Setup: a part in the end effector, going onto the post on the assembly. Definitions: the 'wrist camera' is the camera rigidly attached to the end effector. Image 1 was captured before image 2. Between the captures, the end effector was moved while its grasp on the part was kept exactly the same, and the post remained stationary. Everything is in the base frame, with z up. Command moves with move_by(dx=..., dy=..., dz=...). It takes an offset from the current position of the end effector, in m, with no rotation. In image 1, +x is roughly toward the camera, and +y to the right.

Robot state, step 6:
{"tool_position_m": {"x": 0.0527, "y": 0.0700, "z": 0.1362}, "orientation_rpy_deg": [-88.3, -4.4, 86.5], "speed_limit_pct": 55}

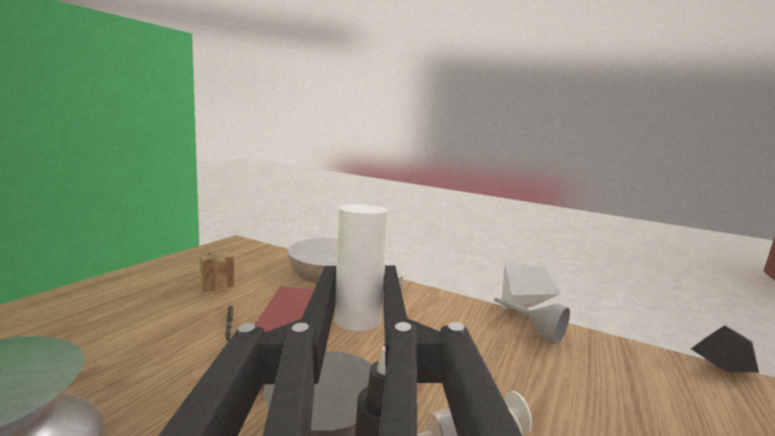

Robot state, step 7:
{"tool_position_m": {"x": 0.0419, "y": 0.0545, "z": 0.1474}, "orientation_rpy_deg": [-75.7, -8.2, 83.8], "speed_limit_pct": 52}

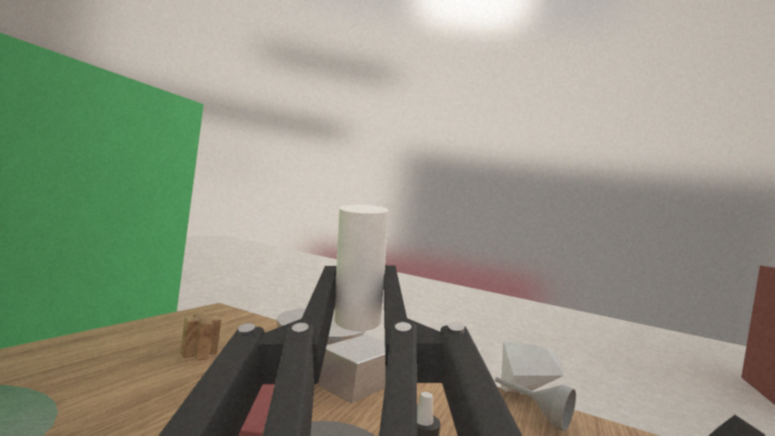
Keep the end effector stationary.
move_by(dx=0.0000, dy=0.0000, dz=0.0000)

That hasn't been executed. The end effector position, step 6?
{"x": 0.0527, "y": 0.0700, "z": 0.1362}

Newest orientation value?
[-75.7, -8.2, 83.8]
